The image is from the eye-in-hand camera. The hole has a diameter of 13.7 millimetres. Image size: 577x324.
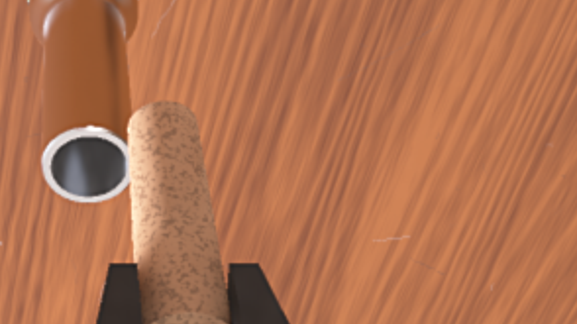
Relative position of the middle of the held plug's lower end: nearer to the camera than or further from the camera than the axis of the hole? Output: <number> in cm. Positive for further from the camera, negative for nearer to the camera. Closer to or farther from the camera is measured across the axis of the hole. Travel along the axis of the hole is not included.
-0.93
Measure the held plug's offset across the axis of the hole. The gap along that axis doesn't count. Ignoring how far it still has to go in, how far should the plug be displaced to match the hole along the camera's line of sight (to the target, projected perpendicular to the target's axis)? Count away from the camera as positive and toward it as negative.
+9.3 mm
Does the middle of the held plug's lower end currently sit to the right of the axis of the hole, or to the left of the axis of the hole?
right
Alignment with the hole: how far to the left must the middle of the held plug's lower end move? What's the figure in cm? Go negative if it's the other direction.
+1.34
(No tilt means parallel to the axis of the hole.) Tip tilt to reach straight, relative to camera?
5.7° away from the camera.
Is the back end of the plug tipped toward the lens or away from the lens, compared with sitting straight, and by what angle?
Away from the lens, 5.7°
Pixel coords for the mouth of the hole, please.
(88, 167)
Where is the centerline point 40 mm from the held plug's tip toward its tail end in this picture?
(182, 310)
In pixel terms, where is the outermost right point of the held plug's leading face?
(197, 124)
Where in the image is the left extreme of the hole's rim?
(50, 170)
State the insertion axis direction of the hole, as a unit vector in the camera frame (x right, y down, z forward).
[0.00, -0.60, 0.80]
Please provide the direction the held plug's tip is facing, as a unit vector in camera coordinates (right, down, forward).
[-0.01, -0.67, 0.74]
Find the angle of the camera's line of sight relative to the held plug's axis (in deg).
41.8 degrees
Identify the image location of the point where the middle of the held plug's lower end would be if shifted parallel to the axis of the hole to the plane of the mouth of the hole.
(161, 119)
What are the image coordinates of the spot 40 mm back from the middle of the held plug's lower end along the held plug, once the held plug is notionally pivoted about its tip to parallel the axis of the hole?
(183, 291)
